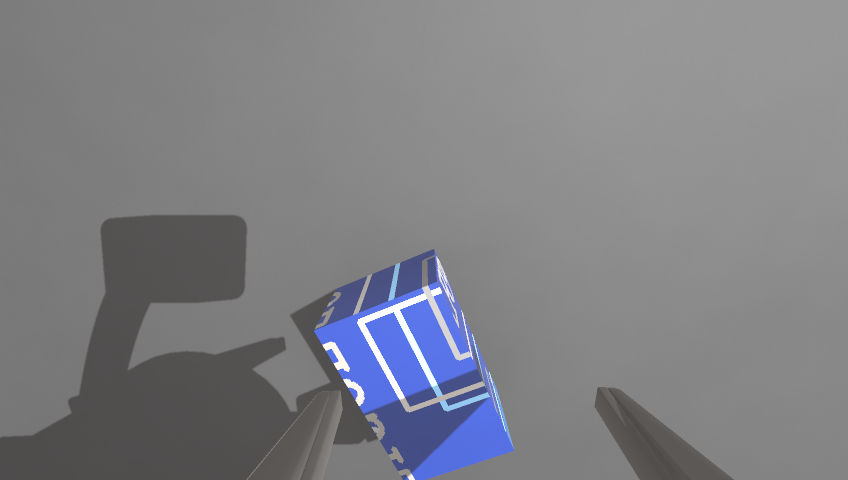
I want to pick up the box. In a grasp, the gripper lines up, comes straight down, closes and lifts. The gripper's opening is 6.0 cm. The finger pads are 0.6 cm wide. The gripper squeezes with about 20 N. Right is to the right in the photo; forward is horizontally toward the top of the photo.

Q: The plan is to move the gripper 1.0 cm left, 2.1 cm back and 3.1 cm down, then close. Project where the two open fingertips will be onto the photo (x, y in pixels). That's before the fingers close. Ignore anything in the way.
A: (336, 384) and (513, 382)

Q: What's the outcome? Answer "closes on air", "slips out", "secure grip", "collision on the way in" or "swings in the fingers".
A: secure grip

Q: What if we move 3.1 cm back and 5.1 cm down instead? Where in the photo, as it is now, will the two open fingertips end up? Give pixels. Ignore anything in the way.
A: (375, 368) and (524, 366)

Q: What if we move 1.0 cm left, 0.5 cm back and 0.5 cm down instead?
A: (308, 401) and (544, 398)
